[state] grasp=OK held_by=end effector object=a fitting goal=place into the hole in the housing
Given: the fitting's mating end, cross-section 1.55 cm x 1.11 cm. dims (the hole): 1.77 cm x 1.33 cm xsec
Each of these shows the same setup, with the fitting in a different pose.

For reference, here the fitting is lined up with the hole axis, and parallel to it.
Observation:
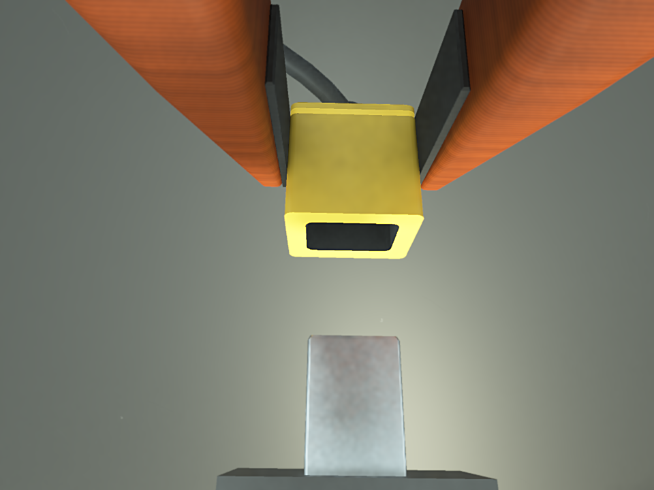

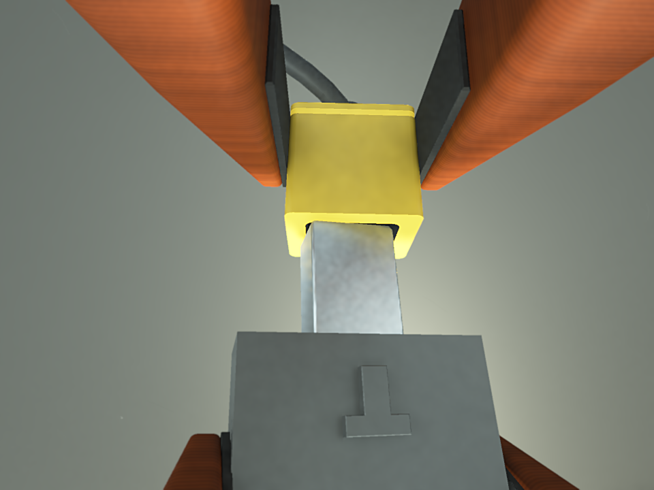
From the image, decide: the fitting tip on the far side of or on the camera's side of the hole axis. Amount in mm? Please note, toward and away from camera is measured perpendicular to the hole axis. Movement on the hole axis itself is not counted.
2 mm to the camera's side
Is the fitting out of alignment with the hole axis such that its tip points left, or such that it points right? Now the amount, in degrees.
3° left
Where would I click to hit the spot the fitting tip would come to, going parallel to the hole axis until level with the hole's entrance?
[344, 232]
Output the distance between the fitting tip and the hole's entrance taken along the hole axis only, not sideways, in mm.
1

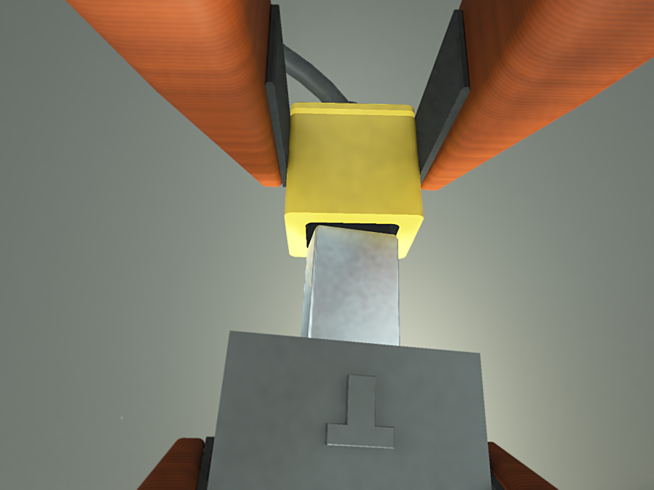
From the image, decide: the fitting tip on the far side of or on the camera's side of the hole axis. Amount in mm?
2 mm to the camera's side
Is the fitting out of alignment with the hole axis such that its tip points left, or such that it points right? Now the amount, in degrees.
2° right
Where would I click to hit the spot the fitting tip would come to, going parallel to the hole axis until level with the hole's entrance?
[350, 233]
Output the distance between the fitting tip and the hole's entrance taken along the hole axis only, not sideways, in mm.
2

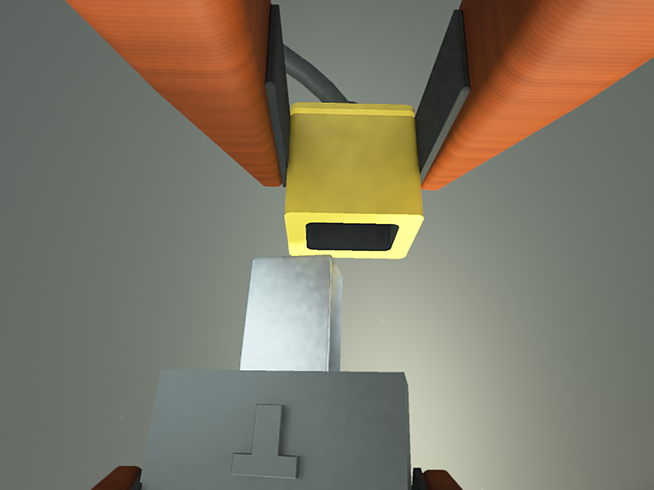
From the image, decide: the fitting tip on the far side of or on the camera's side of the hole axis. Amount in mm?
1 mm to the far side
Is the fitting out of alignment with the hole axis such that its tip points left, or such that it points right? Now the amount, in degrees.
2° right
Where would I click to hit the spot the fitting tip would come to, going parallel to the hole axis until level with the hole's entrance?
[300, 238]
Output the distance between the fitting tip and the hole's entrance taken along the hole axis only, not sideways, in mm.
6

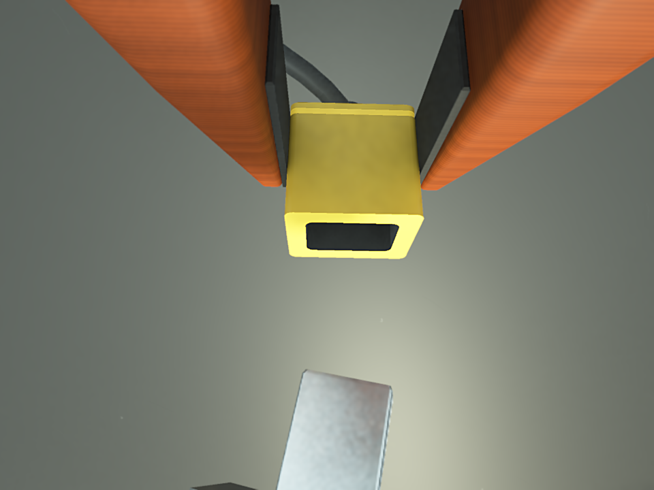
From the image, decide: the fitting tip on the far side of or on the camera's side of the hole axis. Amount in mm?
3 mm to the far side
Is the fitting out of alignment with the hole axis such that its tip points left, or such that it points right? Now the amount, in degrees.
11° right
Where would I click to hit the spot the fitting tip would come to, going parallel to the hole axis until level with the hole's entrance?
[349, 243]
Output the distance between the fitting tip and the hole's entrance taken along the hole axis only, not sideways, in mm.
27

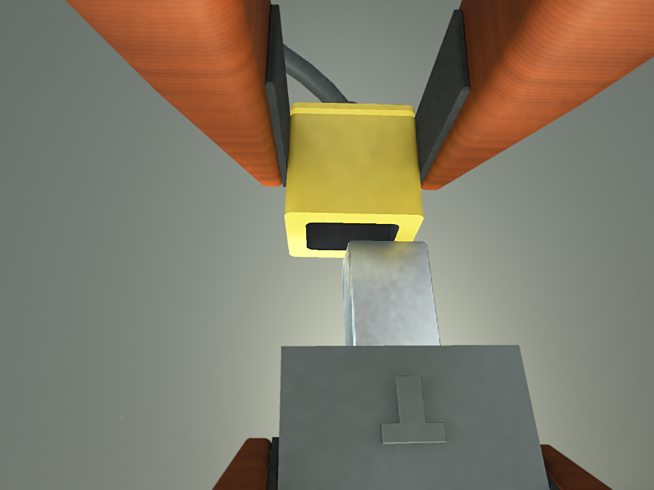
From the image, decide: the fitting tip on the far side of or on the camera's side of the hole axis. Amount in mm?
4 mm to the far side
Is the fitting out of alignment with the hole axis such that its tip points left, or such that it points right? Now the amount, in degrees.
2° left
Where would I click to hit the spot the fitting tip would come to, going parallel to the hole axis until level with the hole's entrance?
[382, 244]
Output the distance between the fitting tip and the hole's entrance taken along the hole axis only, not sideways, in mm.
2

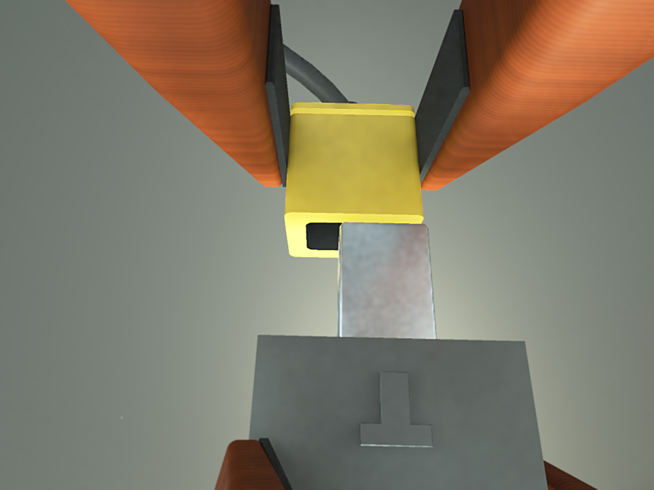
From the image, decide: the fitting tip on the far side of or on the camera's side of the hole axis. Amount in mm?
4 mm to the camera's side
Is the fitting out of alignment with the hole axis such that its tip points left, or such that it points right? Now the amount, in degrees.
1° right
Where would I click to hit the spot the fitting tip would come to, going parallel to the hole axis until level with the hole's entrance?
[380, 227]
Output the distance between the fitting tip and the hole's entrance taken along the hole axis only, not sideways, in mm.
2
